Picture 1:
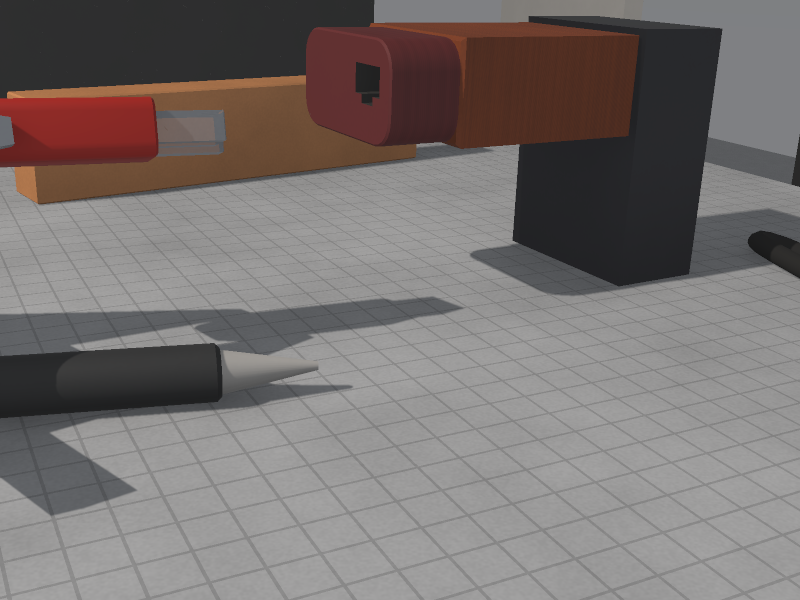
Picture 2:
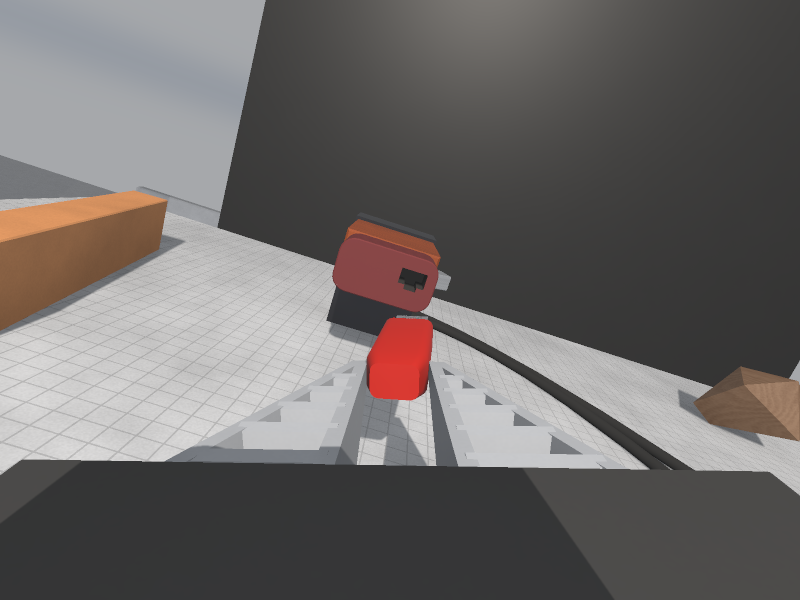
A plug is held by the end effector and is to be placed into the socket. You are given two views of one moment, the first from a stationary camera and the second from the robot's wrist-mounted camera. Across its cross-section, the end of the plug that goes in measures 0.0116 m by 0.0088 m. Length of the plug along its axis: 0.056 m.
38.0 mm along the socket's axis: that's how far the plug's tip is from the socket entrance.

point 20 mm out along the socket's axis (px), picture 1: [290, 82]
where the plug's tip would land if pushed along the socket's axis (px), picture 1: [370, 119]
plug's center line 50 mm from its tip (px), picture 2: [396, 373]
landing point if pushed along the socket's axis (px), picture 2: [410, 298]
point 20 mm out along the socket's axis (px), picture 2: [414, 289]
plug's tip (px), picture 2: [412, 324]

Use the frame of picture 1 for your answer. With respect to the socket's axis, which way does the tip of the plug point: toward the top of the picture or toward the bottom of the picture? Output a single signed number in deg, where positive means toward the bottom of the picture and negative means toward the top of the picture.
2
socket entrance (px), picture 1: [367, 80]

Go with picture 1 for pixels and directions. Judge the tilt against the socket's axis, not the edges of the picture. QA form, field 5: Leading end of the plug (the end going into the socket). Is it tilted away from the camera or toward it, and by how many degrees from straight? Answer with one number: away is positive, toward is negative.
-7°

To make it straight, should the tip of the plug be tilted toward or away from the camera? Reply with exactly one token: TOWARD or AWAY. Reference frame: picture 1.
AWAY
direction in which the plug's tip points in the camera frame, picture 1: [0.92, -0.09, 0.38]

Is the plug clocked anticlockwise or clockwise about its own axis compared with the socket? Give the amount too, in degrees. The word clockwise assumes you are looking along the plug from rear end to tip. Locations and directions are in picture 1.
anticlockwise, 17°

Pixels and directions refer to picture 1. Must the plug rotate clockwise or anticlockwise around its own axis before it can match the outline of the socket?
clockwise
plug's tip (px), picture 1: [219, 128]
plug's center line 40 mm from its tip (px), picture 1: [29, 133]
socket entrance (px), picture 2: [412, 278]

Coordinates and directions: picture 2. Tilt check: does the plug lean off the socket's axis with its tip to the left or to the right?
right

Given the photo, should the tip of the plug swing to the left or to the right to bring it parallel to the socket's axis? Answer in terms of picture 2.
left

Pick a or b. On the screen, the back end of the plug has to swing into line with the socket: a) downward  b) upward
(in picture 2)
a

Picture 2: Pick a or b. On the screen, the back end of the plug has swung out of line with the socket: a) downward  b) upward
b
